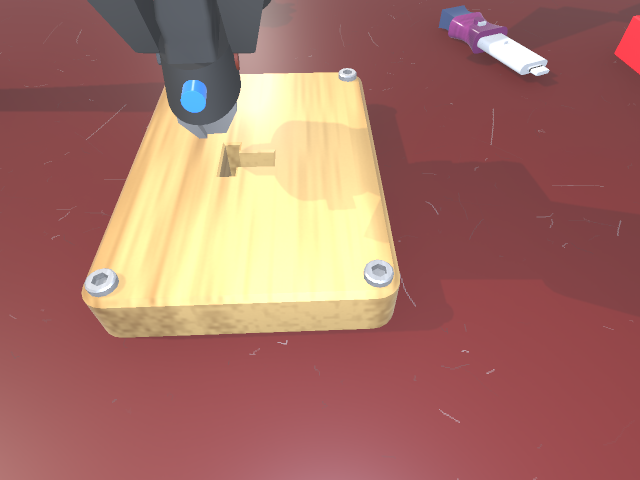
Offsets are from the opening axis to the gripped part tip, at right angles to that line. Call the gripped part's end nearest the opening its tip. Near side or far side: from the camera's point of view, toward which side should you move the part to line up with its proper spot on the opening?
Near side

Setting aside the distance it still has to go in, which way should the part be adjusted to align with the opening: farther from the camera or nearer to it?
Nearer

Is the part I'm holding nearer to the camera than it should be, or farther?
It's farther than it should be.

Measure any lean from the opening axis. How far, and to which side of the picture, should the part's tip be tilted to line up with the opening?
1.6° to the right

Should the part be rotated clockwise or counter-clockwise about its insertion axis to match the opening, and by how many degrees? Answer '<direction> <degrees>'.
clockwise 5.8

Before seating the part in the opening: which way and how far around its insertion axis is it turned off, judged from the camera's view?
counterclockwise 5.8°

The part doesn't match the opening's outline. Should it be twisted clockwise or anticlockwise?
clockwise

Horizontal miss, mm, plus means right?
-8 mm

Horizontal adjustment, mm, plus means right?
8 mm
